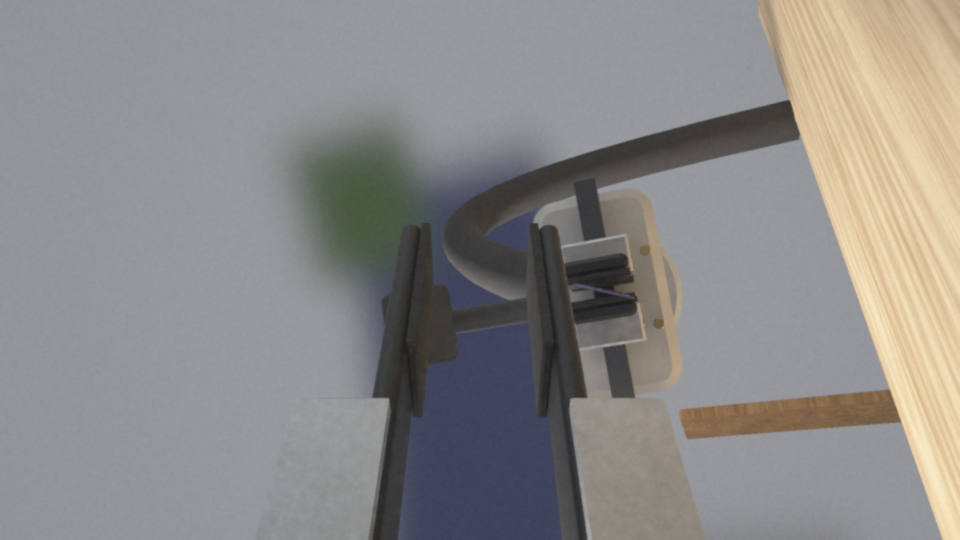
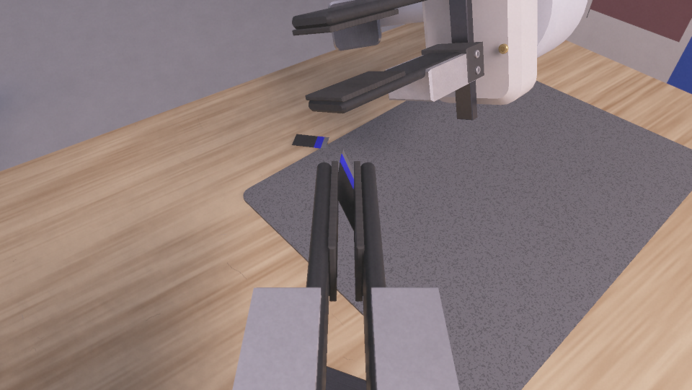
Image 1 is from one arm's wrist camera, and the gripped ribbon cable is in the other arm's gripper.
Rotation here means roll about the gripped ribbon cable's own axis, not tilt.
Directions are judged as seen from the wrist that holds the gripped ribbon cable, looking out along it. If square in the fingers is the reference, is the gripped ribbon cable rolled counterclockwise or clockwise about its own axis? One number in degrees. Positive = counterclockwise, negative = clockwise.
23
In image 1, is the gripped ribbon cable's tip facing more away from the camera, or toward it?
Toward
